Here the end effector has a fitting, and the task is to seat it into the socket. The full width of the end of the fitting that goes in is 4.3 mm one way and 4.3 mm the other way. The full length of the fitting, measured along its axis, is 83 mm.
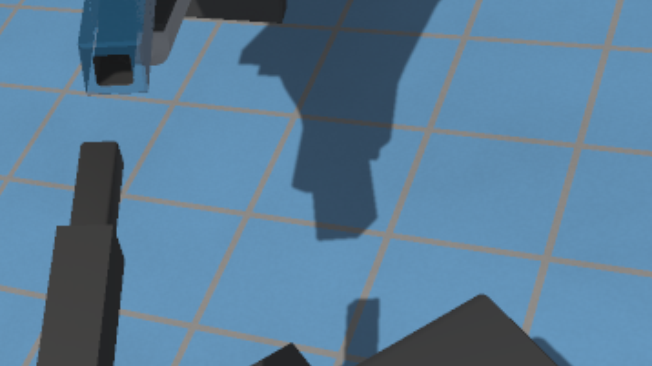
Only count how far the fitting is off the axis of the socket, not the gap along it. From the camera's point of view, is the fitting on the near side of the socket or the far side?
The near side.
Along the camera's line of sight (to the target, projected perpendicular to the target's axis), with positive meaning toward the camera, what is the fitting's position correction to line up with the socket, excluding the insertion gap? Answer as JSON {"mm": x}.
{"mm": -2.1}
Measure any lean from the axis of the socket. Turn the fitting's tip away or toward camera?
away
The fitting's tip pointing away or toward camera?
toward
